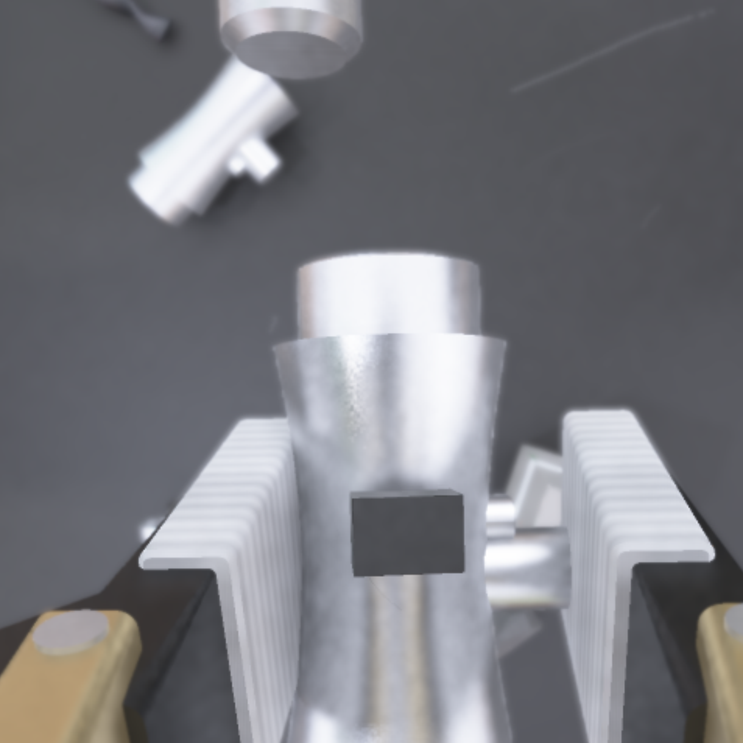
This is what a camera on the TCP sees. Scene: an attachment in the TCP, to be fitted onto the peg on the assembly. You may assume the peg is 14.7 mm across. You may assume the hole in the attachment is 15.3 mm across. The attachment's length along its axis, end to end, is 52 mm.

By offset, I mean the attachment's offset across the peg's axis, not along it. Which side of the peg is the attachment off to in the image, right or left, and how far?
Right, 10.0 mm

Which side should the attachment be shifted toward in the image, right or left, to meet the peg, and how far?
Left, 10.0 mm

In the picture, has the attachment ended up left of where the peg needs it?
No
